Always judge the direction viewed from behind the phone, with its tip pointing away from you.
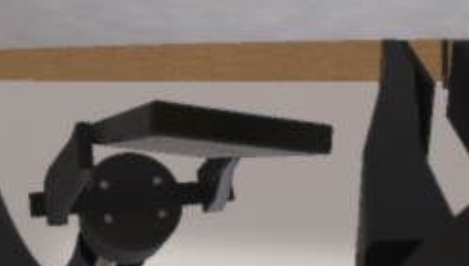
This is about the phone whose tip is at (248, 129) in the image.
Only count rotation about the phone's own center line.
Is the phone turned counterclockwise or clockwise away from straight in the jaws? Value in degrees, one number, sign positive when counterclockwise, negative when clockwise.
10
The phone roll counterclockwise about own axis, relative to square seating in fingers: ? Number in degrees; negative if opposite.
10
